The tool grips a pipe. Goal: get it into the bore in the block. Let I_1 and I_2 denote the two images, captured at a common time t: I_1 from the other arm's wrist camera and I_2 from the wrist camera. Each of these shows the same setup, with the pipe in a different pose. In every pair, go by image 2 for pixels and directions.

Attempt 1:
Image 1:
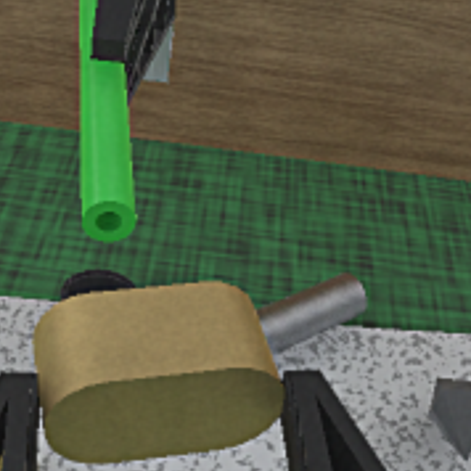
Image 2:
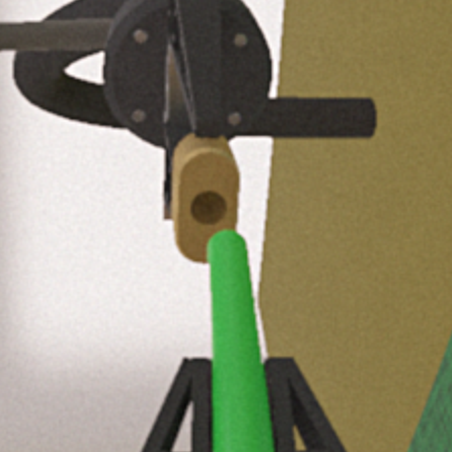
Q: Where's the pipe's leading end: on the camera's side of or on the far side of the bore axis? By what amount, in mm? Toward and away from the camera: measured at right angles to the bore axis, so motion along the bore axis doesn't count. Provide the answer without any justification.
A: camera's side, 0.2 mm
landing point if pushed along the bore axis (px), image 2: (217, 205)
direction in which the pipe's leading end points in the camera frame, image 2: [0.01, -0.43, 0.90]

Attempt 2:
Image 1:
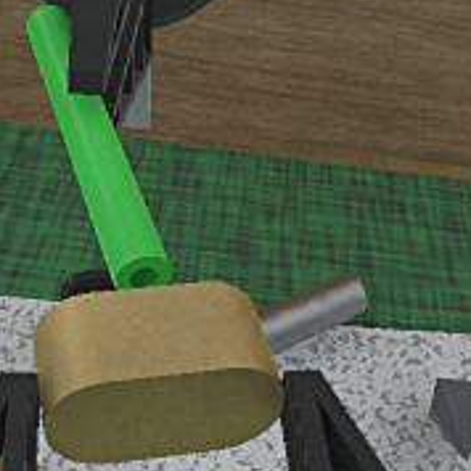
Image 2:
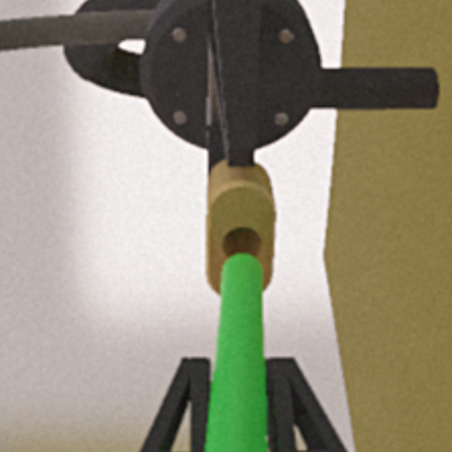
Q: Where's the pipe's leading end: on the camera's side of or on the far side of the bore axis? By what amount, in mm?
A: far side, 2.0 mm
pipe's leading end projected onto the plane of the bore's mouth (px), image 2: (241, 251)
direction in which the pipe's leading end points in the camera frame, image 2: [0.08, -0.29, 0.95]

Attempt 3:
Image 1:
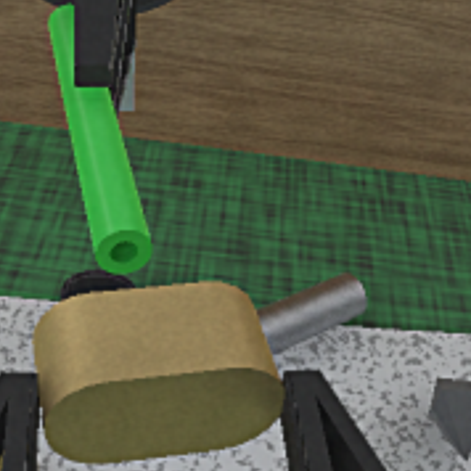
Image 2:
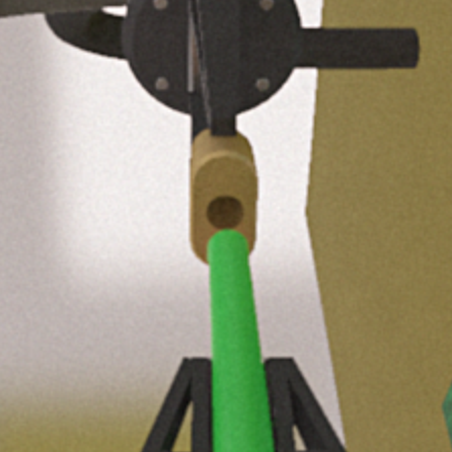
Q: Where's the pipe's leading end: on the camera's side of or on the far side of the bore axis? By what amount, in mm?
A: 0.0 mm
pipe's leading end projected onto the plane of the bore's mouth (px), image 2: (225, 213)
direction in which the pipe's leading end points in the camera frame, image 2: [0.01, -0.43, 0.90]

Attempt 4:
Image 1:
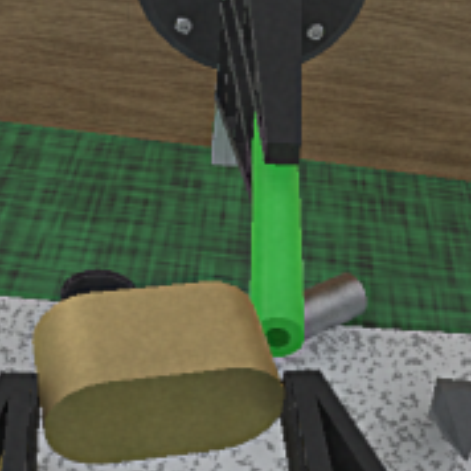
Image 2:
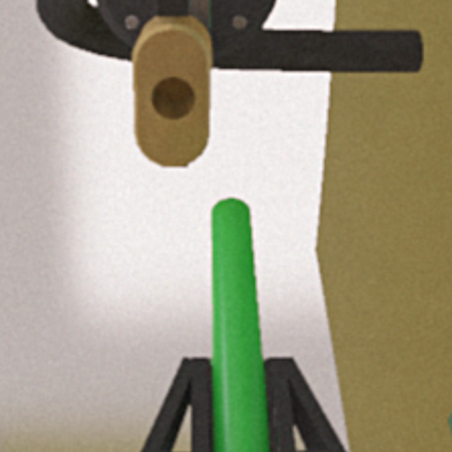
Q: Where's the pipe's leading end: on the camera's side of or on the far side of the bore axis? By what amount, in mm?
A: far side, 24.3 mm
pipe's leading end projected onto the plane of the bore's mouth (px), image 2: (229, 200)
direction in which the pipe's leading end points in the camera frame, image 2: [0.01, -0.62, 0.79]
